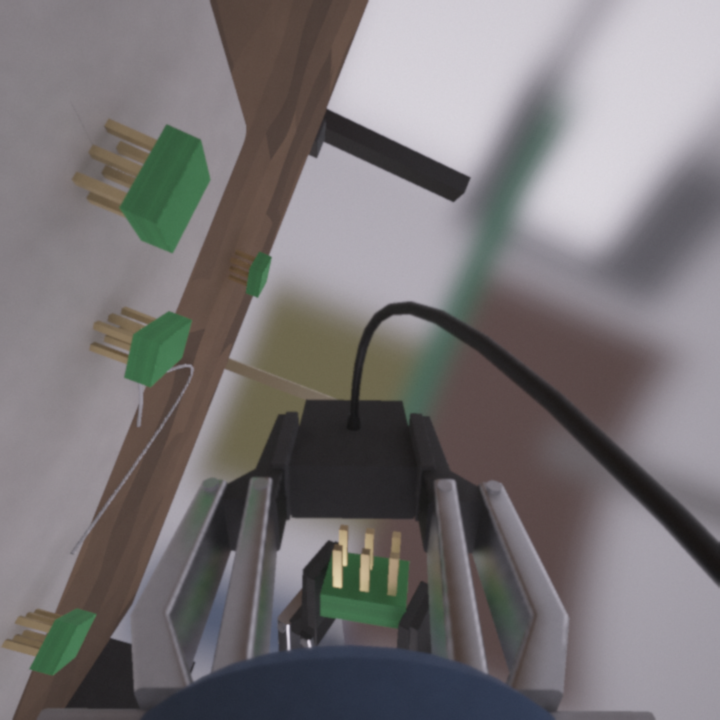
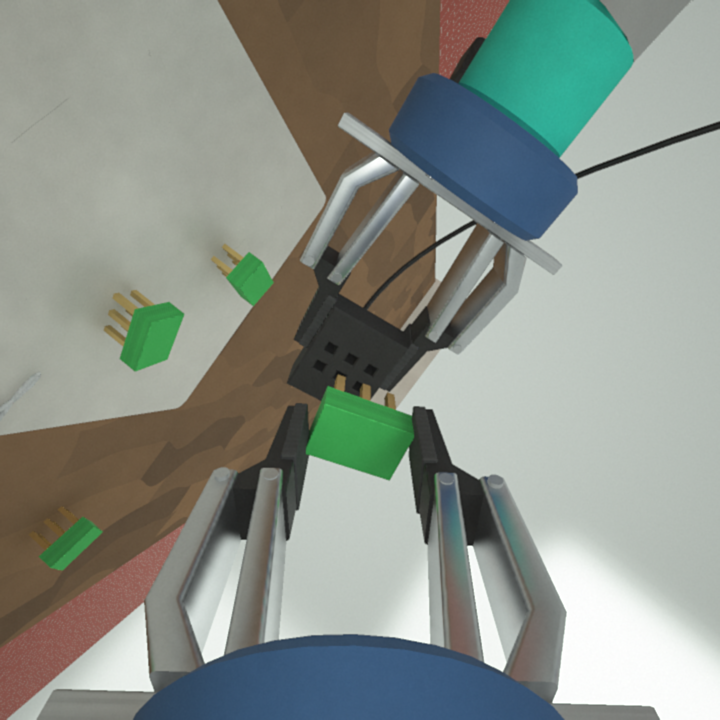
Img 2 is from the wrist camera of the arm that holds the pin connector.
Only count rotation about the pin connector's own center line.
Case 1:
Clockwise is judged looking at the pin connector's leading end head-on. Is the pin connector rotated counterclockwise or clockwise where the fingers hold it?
Counterclockwise

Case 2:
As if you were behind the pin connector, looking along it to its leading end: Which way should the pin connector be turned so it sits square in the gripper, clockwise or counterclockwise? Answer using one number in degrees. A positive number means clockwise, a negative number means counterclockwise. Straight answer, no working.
-21

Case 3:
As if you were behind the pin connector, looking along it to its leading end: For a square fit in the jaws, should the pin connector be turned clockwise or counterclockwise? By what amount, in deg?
Counterclockwise, 21°

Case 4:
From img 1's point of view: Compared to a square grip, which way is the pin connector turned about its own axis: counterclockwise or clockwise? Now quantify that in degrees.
Counterclockwise, 21°
